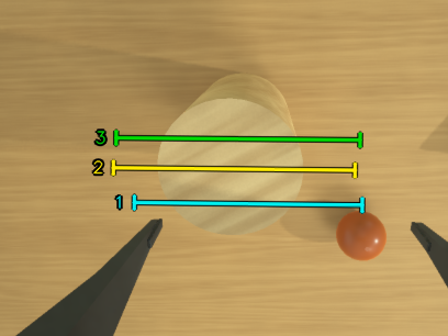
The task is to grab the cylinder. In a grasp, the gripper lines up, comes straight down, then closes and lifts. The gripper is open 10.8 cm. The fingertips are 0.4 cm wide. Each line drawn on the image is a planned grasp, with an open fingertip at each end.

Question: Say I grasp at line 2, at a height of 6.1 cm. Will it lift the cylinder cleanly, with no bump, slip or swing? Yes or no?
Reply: Yes
